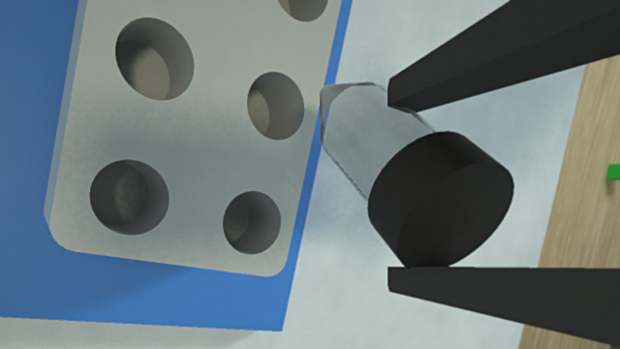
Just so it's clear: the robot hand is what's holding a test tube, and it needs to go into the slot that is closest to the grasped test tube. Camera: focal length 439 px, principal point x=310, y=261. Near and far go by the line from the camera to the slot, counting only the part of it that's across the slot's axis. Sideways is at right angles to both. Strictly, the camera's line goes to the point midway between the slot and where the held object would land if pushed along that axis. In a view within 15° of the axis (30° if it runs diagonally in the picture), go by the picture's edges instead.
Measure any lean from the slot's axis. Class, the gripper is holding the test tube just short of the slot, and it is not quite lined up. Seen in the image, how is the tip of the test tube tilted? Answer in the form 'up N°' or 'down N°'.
up 27°
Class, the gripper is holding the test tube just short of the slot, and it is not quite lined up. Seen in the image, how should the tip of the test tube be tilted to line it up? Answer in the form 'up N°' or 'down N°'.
down 27°
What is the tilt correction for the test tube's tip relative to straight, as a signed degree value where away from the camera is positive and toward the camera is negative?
-15°
